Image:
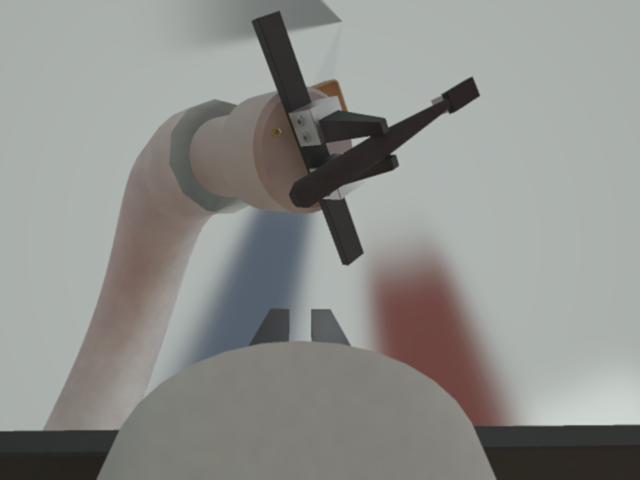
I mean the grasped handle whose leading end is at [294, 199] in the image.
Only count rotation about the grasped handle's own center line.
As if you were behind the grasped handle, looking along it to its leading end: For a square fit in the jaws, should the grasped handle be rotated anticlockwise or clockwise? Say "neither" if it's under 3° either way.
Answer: anticlockwise
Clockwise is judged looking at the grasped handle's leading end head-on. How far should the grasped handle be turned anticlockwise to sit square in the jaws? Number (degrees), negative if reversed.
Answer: -12
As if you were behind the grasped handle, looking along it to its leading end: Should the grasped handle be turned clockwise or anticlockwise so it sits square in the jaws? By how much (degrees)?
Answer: 12° anticlockwise
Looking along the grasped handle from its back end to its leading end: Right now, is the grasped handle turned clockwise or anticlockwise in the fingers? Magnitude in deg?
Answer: 12° clockwise
